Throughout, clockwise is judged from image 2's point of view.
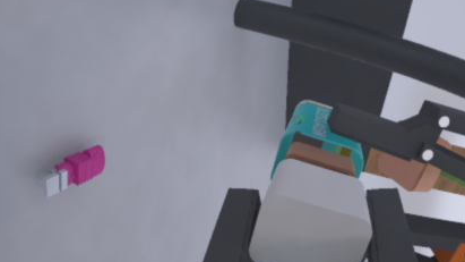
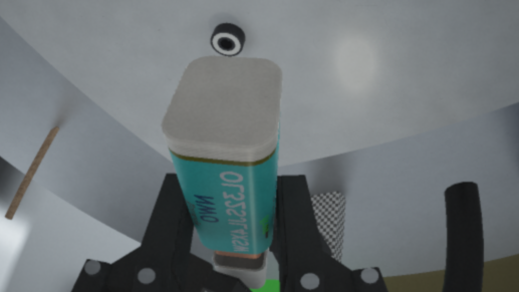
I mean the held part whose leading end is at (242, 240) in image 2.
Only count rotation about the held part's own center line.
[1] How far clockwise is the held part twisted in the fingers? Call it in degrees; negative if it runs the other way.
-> -18
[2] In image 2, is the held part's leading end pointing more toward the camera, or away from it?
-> toward
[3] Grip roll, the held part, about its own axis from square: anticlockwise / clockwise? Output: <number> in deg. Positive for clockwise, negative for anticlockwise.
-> -18
